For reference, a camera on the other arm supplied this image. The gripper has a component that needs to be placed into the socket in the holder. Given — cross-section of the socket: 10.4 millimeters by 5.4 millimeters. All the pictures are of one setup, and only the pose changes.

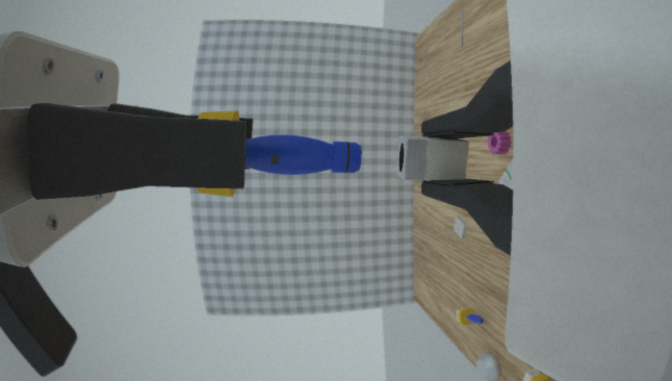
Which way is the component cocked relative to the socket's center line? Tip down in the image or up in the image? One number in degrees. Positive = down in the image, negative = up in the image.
1
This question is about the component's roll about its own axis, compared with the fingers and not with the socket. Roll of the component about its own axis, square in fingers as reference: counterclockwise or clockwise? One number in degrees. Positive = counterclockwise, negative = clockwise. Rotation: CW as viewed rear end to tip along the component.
0
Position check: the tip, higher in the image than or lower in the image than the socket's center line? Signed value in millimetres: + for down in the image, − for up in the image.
0
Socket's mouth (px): (401, 157)
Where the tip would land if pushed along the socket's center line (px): (403, 158)

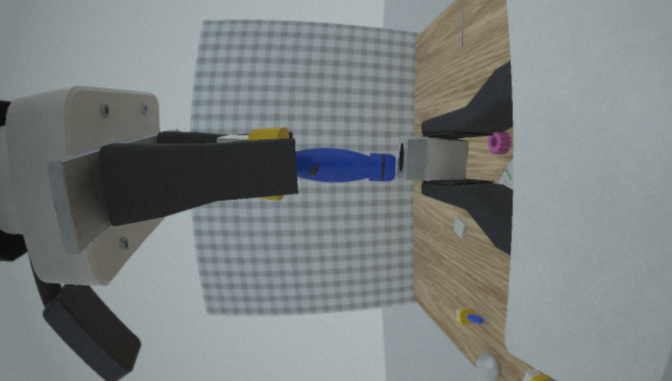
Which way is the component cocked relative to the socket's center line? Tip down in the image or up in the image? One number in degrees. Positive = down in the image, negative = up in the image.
2
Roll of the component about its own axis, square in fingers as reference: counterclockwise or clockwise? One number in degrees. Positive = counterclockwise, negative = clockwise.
0
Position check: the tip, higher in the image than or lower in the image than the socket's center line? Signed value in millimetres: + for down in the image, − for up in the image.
4
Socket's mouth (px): (401, 157)
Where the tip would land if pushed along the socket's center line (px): (397, 168)

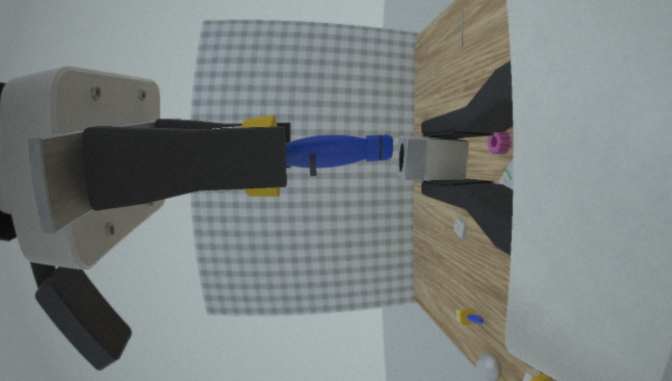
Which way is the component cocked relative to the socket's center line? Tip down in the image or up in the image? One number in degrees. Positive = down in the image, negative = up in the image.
-5
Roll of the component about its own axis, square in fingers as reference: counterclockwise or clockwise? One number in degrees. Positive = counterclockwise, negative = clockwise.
-22
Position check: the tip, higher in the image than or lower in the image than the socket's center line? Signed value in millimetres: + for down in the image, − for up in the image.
-3
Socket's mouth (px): (401, 157)
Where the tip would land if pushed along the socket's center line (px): (399, 147)

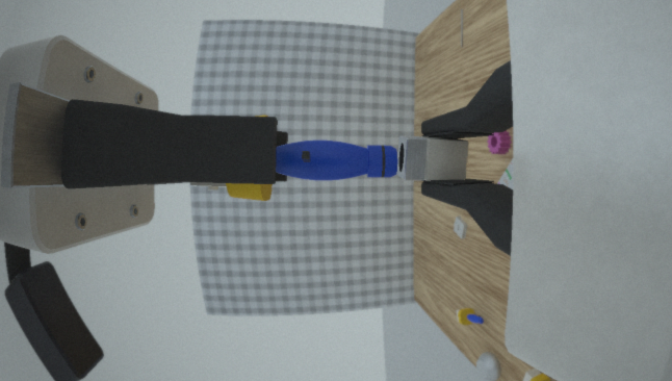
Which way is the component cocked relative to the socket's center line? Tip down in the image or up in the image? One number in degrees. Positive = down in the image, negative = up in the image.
0
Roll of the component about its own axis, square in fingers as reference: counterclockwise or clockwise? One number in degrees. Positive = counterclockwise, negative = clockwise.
3
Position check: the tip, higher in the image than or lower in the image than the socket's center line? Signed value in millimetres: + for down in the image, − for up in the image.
1
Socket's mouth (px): (401, 157)
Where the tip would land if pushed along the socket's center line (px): (408, 161)

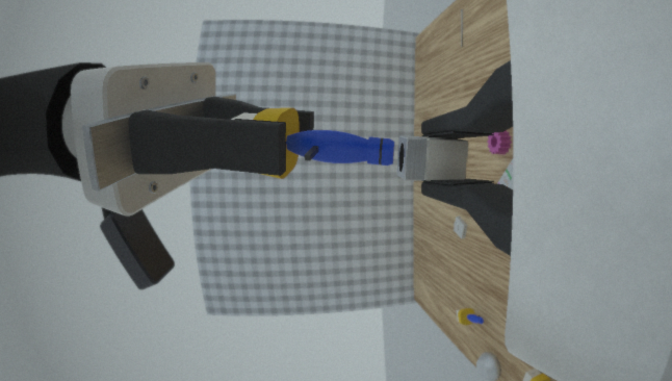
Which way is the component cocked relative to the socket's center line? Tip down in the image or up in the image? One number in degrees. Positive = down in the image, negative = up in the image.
4
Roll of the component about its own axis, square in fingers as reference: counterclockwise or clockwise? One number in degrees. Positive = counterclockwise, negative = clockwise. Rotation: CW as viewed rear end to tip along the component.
-5
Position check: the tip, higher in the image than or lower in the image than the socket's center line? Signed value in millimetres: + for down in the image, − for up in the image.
-2
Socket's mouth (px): (401, 157)
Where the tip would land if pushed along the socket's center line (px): (398, 153)

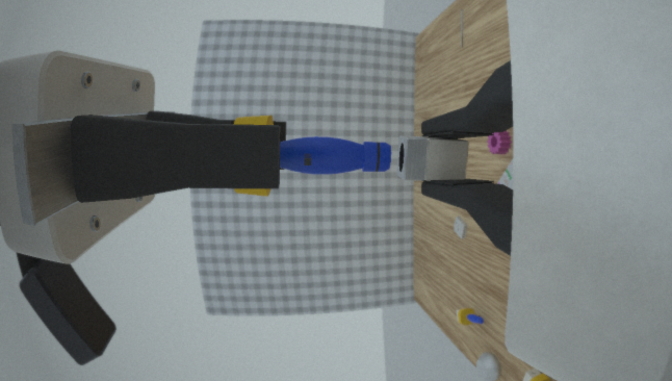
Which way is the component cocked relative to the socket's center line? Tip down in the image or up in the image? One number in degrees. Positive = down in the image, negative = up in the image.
0
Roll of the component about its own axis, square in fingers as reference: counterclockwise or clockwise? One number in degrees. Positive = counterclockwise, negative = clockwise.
0
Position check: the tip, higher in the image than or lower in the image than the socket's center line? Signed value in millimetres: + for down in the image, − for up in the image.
0
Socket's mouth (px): (401, 157)
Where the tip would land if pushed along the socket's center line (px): (401, 157)

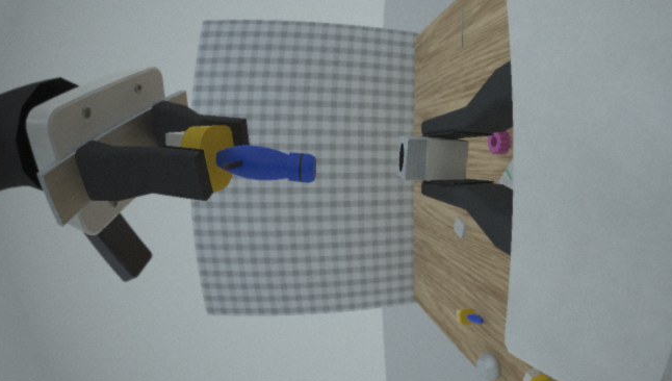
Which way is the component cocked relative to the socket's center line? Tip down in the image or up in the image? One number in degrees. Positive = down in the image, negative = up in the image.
4
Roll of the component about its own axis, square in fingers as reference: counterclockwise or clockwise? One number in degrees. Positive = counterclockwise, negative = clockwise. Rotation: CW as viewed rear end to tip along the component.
19
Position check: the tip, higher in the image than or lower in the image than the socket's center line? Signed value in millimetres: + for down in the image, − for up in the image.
4
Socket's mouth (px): (401, 157)
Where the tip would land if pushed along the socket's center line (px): (396, 170)
